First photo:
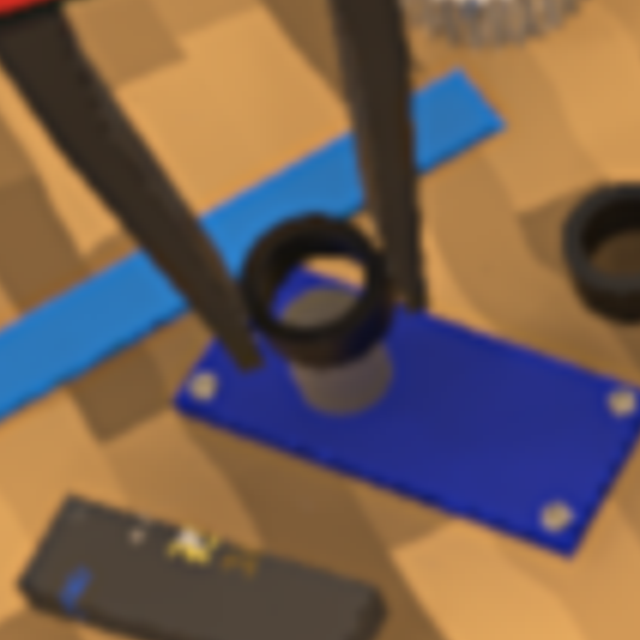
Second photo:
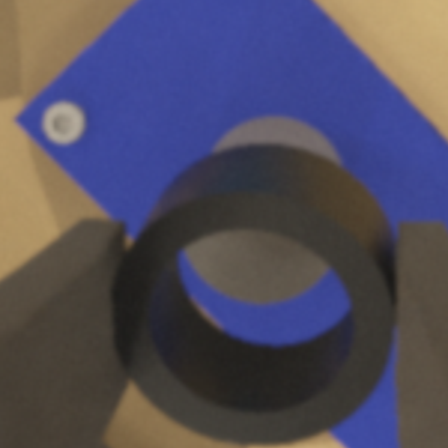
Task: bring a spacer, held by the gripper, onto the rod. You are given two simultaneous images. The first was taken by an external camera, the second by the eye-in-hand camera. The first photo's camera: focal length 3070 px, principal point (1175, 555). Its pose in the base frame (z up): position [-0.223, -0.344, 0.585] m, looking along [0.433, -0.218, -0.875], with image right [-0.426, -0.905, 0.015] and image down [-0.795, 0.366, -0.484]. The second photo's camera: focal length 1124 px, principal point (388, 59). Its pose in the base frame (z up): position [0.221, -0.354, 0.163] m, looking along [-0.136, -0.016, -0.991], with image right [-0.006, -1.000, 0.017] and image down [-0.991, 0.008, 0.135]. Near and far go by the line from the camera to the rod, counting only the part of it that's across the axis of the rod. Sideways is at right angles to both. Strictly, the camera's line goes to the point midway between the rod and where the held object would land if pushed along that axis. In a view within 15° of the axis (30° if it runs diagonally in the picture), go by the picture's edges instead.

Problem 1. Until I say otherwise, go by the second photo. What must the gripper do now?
Swing the spacer's rear end 10° toward the viewer, pivoting on its leading end. Move the spacer 2.4 mm to the left and 1.1 mm toward the viewer. Then guide it straight on.
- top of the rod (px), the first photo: (325, 326)
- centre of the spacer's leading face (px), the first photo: (326, 305)
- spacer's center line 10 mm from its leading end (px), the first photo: (315, 285)
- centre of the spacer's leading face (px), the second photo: (270, 262)
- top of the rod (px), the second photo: (261, 226)
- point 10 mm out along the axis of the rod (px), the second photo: (252, 250)
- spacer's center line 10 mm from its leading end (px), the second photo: (257, 305)
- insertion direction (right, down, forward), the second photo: [-0.02, -0.14, 0.99]
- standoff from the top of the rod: 9.3 mm
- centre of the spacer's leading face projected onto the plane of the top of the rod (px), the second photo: (277, 239)
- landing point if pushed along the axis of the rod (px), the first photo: (336, 329)

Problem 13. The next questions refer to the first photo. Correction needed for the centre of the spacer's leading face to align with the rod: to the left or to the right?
left

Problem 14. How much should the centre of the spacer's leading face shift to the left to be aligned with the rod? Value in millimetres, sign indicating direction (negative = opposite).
+2.0
